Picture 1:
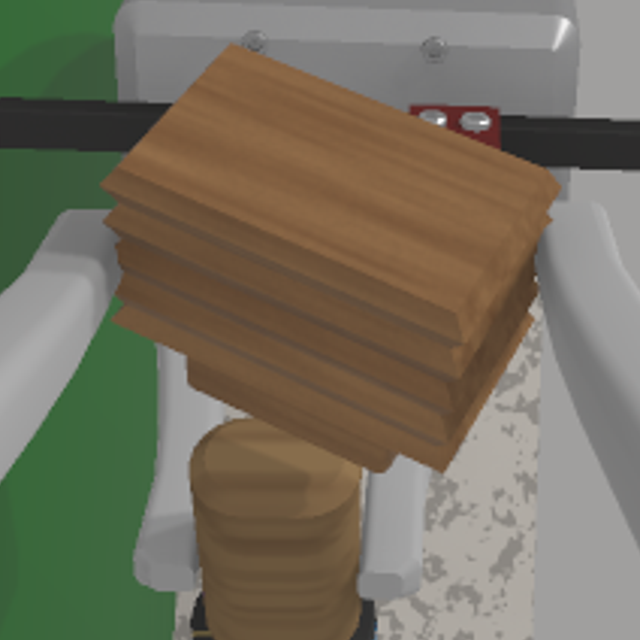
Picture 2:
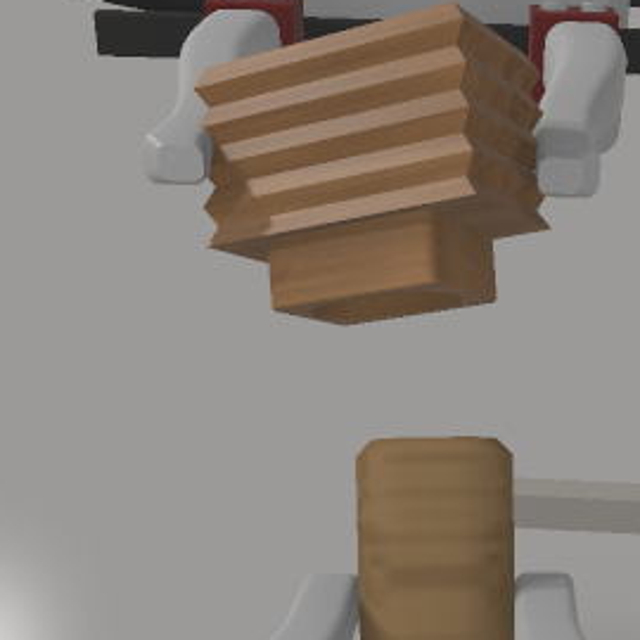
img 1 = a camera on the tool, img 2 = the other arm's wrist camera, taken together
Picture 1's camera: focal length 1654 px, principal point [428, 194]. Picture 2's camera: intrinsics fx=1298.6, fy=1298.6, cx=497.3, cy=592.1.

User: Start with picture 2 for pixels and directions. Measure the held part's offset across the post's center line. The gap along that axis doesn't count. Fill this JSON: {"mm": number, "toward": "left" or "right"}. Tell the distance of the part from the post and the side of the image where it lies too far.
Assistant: {"mm": 6, "toward": "left"}
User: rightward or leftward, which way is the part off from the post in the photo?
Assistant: leftward
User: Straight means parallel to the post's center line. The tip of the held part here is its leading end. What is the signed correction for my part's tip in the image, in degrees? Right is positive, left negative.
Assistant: -3°
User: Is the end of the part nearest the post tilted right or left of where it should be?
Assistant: right
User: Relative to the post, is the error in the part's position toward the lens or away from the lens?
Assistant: Away from the lens
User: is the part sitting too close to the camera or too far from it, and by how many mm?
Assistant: too far from the camera, 1 mm
